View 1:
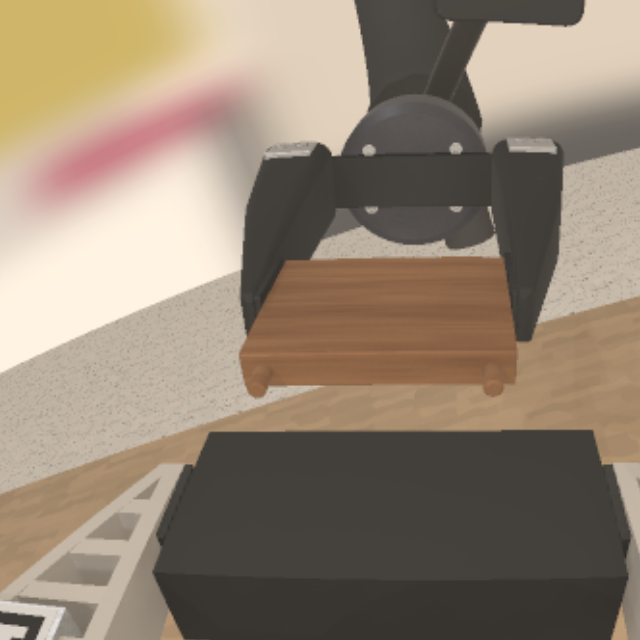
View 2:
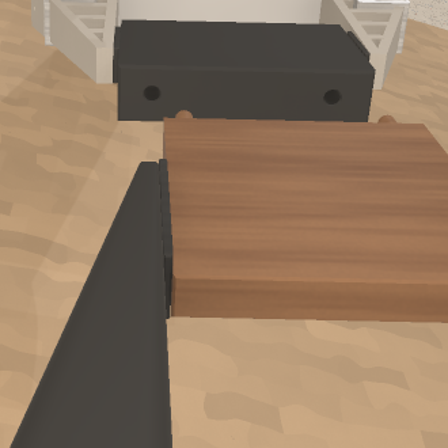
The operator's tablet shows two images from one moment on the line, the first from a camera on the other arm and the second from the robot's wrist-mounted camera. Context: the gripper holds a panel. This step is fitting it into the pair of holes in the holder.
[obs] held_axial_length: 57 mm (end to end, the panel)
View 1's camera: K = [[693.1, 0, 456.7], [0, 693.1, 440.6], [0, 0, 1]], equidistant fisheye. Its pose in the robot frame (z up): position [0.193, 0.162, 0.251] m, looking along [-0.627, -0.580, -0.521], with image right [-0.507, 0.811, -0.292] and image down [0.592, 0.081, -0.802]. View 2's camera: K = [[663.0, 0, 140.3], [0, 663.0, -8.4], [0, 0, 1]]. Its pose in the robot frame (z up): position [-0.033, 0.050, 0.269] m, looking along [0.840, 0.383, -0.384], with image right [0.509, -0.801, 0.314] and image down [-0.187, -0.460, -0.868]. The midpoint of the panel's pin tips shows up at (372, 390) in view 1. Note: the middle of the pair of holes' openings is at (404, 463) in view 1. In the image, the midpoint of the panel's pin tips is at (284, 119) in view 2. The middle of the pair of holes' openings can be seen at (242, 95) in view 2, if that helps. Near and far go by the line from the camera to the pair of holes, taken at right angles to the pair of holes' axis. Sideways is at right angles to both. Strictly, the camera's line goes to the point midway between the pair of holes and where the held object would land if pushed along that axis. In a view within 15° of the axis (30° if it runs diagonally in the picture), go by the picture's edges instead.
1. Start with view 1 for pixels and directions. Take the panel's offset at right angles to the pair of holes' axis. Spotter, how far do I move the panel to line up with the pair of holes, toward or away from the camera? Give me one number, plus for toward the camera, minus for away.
-2.2 mm
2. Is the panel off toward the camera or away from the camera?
toward the camera
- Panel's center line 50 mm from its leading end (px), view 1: (391, 282)
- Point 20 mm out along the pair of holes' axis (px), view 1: (409, 399)
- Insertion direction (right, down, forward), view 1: [0.01, 0.62, -0.78]
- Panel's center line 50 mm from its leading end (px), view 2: (346, 269)
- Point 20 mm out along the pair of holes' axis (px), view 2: (254, 135)
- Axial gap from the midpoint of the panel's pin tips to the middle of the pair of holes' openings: 18.2 mm
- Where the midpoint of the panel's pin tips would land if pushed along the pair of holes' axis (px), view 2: (270, 84)
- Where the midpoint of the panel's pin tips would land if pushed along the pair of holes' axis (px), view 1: (362, 448)
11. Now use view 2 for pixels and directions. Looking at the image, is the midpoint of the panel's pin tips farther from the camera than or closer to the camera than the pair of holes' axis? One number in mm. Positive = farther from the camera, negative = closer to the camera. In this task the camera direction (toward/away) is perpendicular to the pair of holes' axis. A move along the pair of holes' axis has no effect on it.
-0.5
